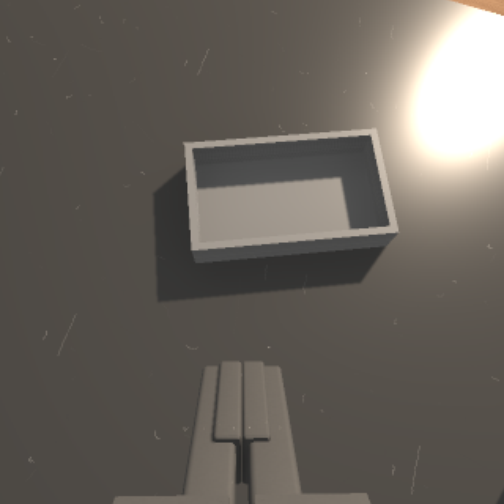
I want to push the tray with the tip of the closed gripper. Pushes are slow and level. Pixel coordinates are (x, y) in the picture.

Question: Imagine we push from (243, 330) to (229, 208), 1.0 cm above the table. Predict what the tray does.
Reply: It slides, and turns clockwise by about 25° (seen from above).
